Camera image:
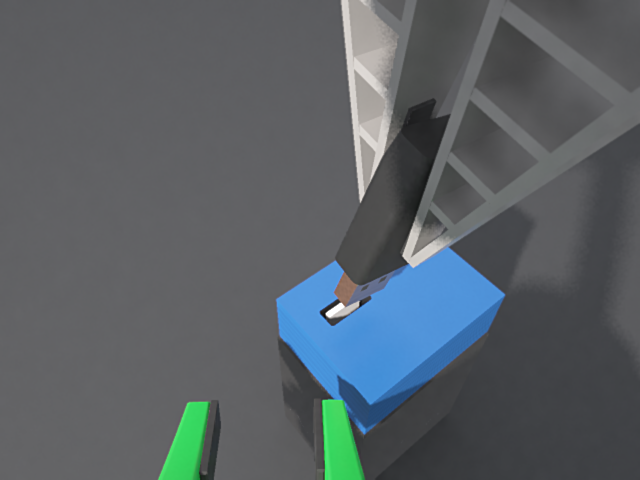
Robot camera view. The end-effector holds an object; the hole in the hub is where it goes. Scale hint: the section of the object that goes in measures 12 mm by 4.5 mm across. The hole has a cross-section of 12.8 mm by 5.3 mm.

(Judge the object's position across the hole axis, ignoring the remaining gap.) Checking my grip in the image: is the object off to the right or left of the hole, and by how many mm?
Right, 2.7 mm
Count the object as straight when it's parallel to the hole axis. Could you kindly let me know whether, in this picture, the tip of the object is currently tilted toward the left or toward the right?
The tip is tilted toward the left.
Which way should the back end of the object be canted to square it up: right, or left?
It should be canted left.
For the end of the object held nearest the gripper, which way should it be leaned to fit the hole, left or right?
left
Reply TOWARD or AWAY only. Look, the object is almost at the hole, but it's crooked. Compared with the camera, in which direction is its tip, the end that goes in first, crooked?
TOWARD
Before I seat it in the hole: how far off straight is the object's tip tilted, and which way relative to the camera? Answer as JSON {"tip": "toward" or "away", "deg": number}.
{"tip": "toward", "deg": 3.9}
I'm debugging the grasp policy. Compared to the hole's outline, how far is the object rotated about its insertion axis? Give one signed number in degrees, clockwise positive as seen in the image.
3.3°
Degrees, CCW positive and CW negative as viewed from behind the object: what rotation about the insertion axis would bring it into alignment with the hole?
3.3°
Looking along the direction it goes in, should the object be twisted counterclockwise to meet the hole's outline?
Yes.
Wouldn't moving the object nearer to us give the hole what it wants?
No
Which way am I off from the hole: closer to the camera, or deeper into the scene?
Closer to the camera.
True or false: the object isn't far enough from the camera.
True
